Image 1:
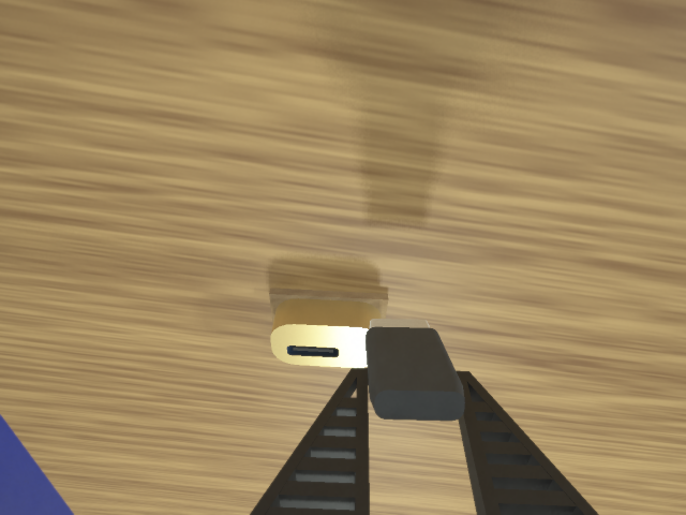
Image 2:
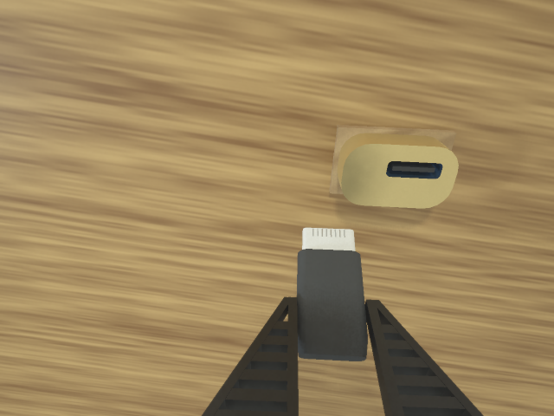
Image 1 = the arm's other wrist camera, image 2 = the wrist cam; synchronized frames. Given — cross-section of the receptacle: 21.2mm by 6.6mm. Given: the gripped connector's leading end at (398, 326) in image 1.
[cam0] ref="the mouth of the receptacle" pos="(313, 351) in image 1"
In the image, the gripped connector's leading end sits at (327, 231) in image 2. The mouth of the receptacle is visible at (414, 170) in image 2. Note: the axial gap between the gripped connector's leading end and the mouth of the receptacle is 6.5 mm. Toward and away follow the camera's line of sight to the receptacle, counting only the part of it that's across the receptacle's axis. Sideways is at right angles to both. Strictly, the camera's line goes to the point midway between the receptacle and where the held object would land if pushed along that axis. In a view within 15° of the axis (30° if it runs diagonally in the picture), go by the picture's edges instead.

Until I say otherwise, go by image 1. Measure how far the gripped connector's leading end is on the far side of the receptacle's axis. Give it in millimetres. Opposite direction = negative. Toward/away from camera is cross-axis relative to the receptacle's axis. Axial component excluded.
-25.2

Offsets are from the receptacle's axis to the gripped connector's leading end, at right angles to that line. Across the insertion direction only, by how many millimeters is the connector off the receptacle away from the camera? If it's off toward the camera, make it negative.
-25.2 mm

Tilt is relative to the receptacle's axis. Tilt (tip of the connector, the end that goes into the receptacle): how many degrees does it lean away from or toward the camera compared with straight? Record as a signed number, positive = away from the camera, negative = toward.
27°

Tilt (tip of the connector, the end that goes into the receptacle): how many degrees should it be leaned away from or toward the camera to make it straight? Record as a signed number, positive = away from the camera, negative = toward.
-27°

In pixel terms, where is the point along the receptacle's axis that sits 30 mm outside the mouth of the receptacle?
(305, 421)

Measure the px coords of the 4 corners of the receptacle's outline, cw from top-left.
(286, 345), (339, 347), (338, 357), (287, 355)

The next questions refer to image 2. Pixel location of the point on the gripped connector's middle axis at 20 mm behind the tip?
(329, 277)

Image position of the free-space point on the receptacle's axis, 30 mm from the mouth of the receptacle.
(443, 207)

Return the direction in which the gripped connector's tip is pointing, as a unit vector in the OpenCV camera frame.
[0.05, -0.83, 0.56]

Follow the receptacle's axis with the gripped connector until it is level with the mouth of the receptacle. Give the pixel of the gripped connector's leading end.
(326, 223)

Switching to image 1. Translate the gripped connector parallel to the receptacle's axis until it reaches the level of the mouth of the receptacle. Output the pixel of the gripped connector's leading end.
(397, 312)

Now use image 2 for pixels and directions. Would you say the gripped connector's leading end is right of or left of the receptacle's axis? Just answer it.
left

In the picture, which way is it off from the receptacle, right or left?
left
